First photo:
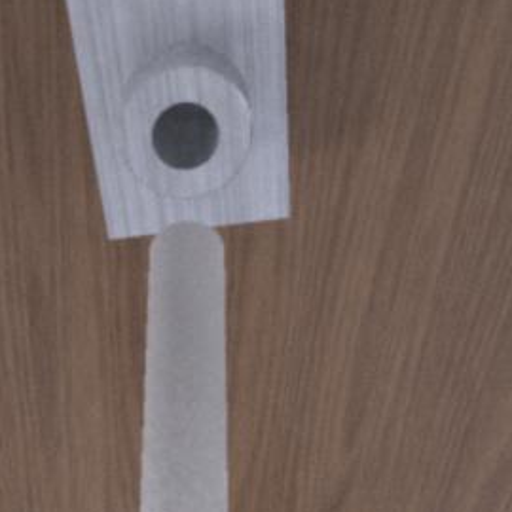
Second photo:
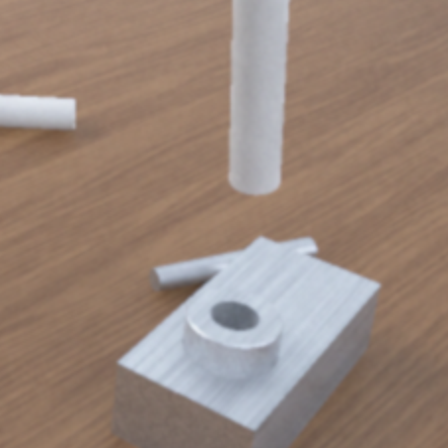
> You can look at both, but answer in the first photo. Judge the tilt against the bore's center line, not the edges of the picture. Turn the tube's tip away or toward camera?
away
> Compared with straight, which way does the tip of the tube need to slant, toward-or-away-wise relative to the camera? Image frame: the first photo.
Away from the camera
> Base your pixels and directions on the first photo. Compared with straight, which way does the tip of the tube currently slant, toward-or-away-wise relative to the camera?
Toward the camera
